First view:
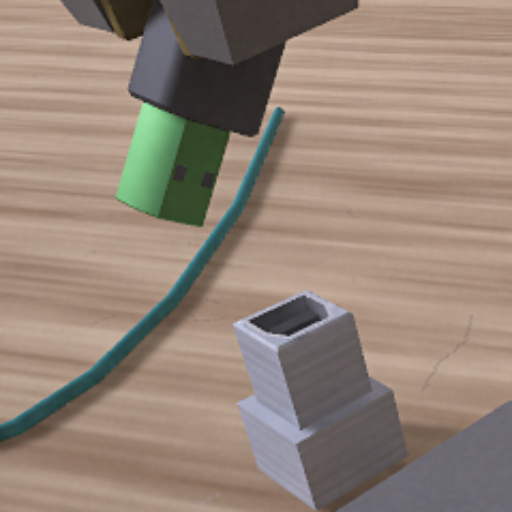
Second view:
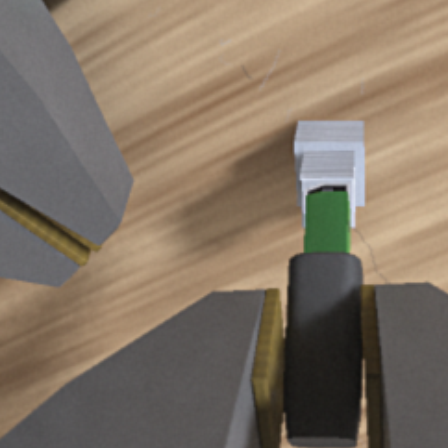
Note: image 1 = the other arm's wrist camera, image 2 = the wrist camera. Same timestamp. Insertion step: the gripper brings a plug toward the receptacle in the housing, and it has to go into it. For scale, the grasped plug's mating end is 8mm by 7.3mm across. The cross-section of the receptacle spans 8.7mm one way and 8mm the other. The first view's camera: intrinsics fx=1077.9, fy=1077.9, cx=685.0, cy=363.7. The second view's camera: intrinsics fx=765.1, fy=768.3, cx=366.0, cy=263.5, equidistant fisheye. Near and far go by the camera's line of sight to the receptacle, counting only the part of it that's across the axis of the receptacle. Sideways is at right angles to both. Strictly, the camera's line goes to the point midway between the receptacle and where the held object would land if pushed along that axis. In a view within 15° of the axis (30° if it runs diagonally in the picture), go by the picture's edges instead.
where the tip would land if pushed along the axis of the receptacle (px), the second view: (332, 153)
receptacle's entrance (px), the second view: (327, 204)
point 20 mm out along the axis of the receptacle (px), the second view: (323, 258)
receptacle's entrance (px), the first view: (292, 317)
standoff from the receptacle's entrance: 19.0 mm

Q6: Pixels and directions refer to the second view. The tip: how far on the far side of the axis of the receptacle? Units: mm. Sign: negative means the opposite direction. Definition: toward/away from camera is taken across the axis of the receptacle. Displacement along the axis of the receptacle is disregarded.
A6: -11.3

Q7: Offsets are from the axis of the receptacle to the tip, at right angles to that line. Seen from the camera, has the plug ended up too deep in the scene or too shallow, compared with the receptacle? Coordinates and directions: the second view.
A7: Too shallow
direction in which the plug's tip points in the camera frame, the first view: [-0.34, 0.93, 0.12]
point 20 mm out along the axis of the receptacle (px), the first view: (253, 177)
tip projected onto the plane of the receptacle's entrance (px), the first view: (209, 350)
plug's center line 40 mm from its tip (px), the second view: (322, 433)
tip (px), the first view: (163, 214)
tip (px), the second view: (328, 201)
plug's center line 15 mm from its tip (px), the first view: (200, 91)

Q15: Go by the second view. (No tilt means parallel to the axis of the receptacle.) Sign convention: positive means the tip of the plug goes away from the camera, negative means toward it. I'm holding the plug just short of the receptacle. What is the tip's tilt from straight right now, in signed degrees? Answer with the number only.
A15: -33.9

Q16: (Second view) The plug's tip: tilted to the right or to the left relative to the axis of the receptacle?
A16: left

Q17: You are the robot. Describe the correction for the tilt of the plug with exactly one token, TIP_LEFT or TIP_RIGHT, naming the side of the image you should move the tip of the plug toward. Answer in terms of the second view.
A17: TIP_RIGHT

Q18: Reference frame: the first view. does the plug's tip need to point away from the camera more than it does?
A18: yes

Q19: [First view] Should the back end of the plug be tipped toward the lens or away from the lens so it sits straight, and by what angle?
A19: Toward the lens, 14.0°

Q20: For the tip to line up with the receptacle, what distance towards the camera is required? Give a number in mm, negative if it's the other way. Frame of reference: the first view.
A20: -3.2

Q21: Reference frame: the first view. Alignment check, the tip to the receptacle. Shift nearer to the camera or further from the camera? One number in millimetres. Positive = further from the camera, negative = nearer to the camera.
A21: 3.2
